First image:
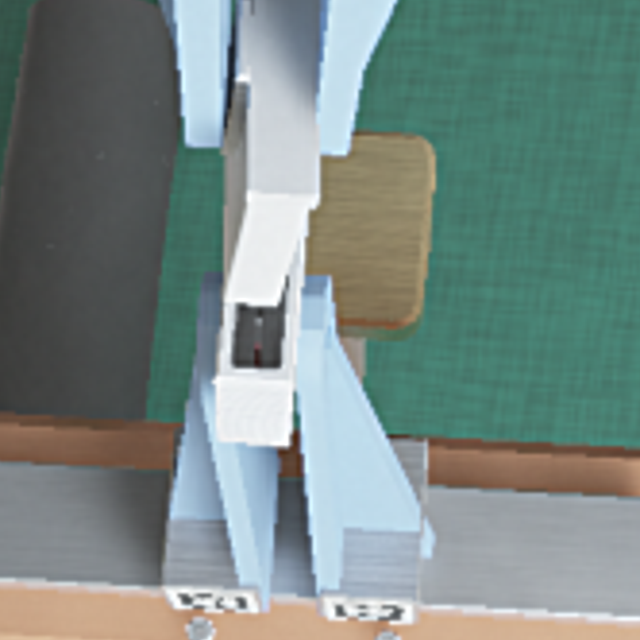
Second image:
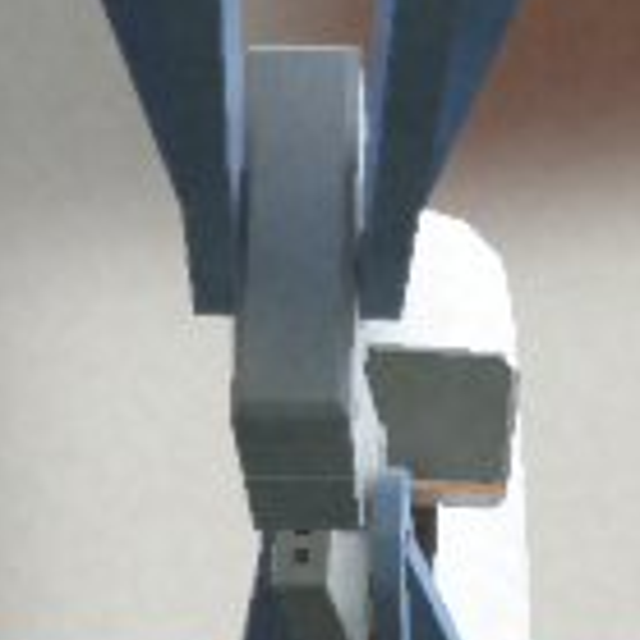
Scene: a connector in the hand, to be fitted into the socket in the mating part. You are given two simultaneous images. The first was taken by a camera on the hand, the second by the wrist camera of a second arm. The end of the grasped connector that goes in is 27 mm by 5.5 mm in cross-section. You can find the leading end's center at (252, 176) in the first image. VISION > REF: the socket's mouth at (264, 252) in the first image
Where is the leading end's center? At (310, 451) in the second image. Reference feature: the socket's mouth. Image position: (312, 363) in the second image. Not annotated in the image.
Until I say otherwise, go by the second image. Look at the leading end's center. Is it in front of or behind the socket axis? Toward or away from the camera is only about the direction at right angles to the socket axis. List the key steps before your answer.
Leading end at (310, 451), socket at (312, 363)
Gap along the axis ≈ 22.0 mm
Pushed straight in, it lands at (296, 349)
Its miss has a component of 16.9 px away from the viewer
Scale that way ≈ 10.91 px/mm
Offset = 16.9 / 10.91 = 1.5 mm
Answer: Behind

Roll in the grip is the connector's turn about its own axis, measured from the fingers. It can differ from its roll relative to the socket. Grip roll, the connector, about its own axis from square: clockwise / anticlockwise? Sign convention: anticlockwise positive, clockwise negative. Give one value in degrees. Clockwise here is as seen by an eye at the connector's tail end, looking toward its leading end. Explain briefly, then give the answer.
Across its leading end, its midline runs from (281, 451) to (338, 452)
Square in the fingers, that would run from (281, 452) to (338, 451)
So it's rolled about 2° anticlockwise
Answer: +2

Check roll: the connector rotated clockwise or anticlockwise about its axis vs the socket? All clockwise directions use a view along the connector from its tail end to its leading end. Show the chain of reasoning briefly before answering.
Across its leading end, its midline runs from (281, 451) to (338, 452)
Matched to the socket, that would run from (281, 453) to (339, 450)
So it's rolled about 3° anticlockwise
Answer: Anticlockwise

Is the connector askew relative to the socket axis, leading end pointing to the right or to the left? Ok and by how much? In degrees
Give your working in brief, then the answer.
Leading end at (310, 451)
20 mm back along its center line: (339, 530)
If it were straight, that would be at (320, 528)
The difference has a component of 19.1 px to the right
At about 9.72 px/mm, that's 19.1 / 9.72 = 2.0 mm
Its tail end leans asin(2.0 / 20) = 6° that way, so its leading end points to the left
Answer: Left, 6°

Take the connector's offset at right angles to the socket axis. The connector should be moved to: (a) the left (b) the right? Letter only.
b

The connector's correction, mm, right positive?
1.2 mm

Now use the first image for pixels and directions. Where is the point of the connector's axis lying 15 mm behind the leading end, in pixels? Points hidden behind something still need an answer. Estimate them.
(270, 104)

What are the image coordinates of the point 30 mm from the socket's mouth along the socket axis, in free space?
(268, 128)

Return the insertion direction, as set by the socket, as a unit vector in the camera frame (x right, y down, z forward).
[0.00, 0.23, 0.97]

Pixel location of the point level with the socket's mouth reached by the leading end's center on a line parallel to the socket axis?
(251, 263)

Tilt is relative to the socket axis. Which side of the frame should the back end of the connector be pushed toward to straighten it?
Left

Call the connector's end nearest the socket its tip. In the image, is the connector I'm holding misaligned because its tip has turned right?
No

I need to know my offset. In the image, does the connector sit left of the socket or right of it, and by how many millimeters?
Left of it, 1.5 mm
